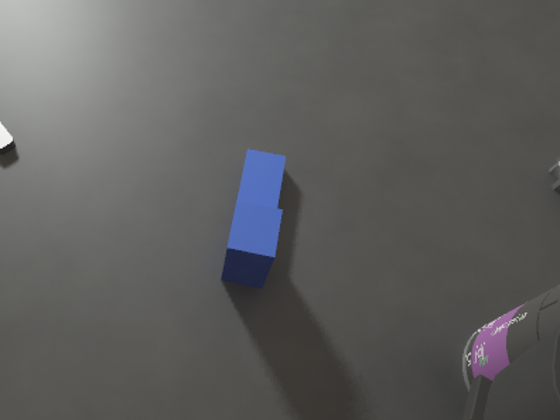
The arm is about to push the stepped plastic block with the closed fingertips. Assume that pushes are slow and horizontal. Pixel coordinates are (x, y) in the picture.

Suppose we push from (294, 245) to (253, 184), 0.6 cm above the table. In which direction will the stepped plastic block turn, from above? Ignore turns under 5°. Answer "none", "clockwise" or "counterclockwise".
counterclockwise
